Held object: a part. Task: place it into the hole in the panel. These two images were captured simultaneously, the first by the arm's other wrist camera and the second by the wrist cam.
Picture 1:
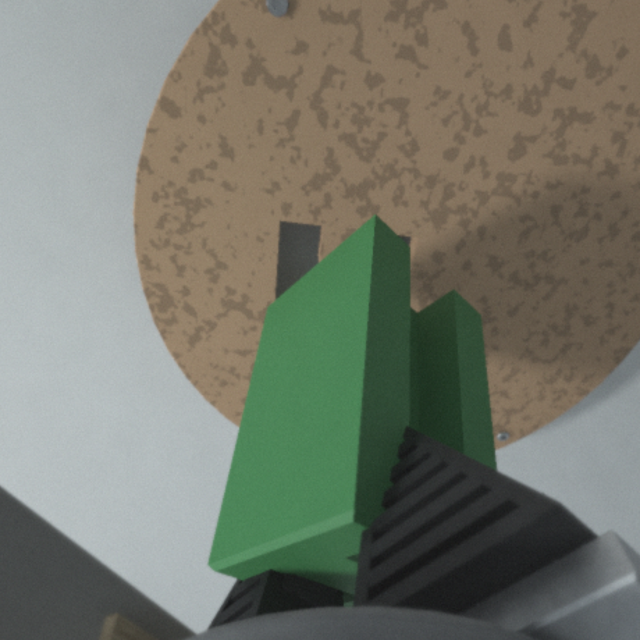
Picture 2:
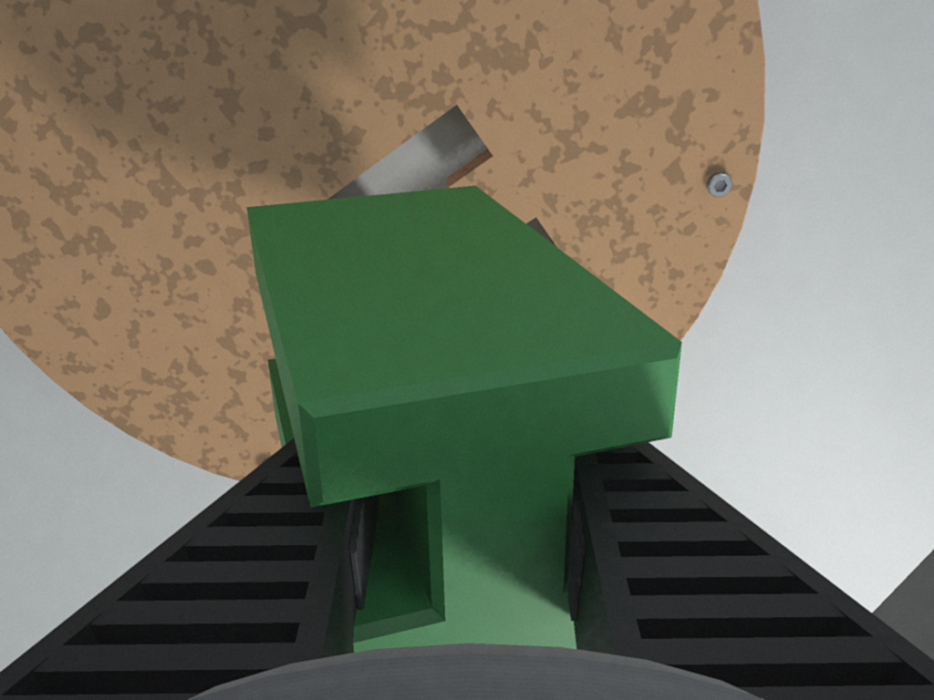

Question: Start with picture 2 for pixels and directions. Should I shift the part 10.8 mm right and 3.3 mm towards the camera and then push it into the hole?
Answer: No. Tilt the part's rear end 16° left and 7° away from the camera, pivoting on its tip. Turn it 35° counterclockwise, as seen from its rear end. Then make that move, and guide it straight in.
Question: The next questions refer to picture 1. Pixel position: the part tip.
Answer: (373, 307)
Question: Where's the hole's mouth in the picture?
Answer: (341, 294)
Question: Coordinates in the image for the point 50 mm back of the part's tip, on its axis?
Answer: (362, 468)
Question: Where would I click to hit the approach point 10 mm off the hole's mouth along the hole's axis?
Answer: (343, 309)
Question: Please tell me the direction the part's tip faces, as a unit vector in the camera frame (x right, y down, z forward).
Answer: [0.07, -0.83, 0.56]
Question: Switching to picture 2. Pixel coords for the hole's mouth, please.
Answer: (435, 241)
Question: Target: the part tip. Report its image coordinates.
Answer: (371, 301)
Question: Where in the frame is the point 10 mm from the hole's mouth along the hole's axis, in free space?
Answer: (433, 259)
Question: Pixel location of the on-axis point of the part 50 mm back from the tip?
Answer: (445, 432)
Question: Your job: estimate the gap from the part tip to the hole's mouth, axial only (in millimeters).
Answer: 26.7 mm
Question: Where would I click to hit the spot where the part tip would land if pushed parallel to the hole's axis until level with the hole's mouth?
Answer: (383, 247)
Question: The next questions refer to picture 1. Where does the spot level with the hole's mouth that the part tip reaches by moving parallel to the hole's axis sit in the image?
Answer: (362, 266)
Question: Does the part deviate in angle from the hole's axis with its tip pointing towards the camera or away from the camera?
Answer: towards
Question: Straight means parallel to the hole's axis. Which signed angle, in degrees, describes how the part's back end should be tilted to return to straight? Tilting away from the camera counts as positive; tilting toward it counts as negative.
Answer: -13°
